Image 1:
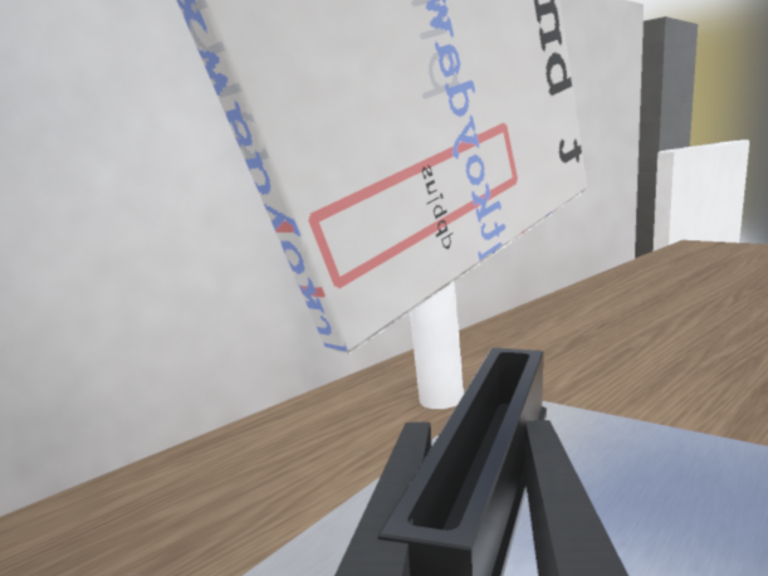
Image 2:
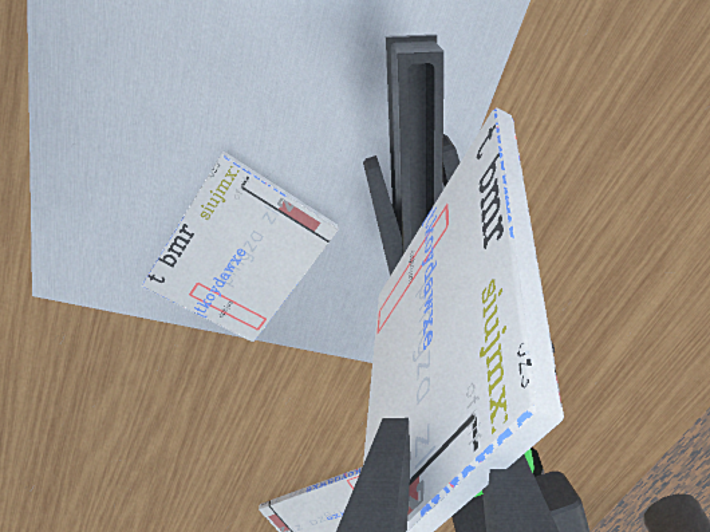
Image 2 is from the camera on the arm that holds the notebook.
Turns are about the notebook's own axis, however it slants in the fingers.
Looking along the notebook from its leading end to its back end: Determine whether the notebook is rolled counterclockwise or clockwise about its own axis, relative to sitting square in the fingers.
counterclockwise
